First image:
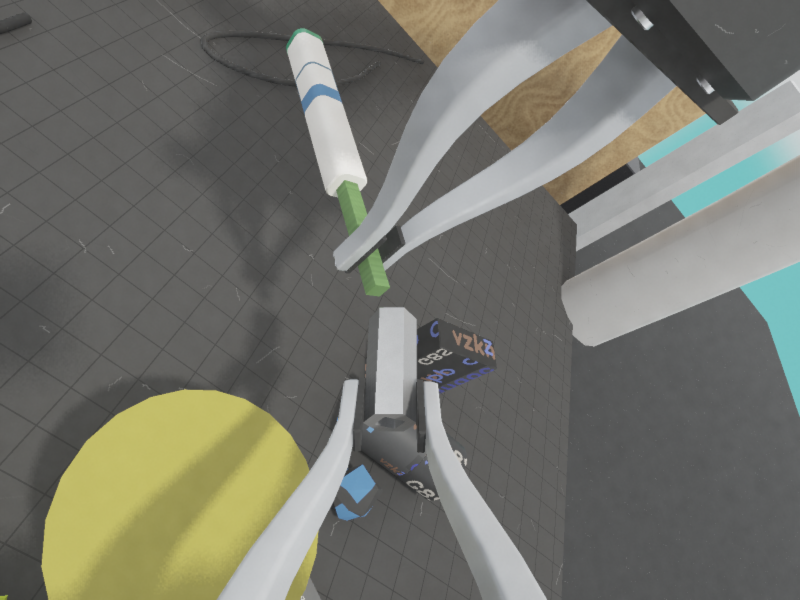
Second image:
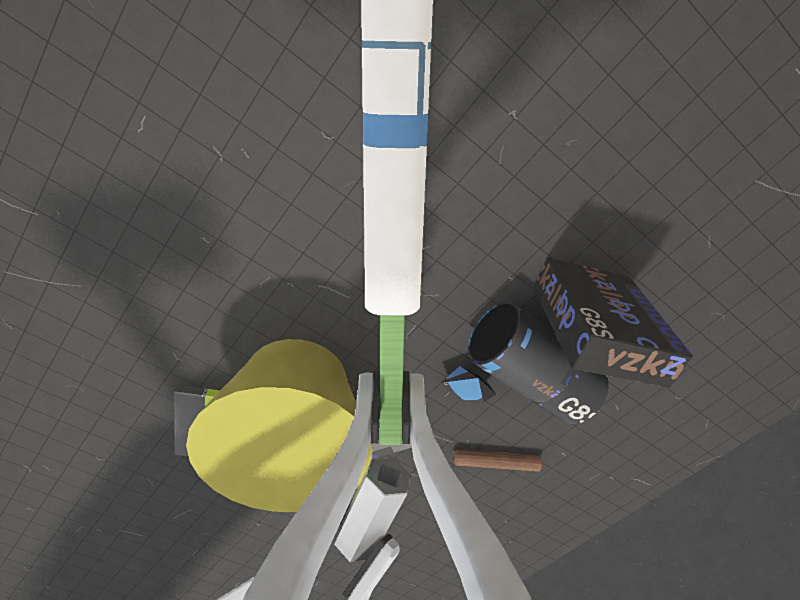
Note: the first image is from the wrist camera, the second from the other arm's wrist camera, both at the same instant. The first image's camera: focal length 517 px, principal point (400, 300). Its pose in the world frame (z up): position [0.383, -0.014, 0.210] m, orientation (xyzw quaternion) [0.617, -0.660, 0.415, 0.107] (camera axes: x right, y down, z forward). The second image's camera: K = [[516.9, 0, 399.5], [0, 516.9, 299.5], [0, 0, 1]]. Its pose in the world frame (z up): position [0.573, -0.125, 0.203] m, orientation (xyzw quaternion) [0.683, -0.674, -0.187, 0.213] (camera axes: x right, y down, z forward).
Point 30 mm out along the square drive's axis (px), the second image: (389, 507)
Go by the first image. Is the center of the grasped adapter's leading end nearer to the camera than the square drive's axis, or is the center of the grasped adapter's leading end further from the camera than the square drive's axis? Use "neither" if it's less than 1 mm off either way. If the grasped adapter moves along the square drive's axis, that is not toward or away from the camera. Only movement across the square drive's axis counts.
Nearer
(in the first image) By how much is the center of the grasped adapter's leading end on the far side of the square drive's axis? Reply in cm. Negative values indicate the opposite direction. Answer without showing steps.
-0.23
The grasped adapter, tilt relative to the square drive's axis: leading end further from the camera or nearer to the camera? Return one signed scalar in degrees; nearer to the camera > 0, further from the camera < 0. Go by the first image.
-10.4
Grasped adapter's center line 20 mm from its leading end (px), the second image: (369, 514)
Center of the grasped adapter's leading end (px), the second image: (389, 475)
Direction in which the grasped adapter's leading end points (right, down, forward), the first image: [0.02, -0.82, 0.57]
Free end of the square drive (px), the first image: (377, 290)
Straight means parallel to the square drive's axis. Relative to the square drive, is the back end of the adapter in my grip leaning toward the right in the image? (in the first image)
No
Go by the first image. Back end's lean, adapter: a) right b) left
b
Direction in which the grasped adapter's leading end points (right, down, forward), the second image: [0.33, -0.80, -0.50]
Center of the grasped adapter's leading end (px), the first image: (392, 318)
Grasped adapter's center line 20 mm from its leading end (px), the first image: (391, 373)
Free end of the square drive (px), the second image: (390, 437)
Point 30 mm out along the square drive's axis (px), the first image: (402, 371)
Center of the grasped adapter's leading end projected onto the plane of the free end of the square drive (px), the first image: (382, 286)
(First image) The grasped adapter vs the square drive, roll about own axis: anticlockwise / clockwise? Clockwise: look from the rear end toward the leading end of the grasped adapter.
Anticlockwise
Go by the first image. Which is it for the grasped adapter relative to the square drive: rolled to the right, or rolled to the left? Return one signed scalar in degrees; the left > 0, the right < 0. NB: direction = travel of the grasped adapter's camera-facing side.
9.9
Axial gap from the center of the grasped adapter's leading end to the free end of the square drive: 1.24 cm
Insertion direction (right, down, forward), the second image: [0.02, -0.89, -0.46]
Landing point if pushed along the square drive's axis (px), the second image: (389, 445)
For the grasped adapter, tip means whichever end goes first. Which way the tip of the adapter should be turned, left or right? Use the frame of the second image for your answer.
It should be turned to the left.
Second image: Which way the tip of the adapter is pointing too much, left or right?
It points too much to the right.
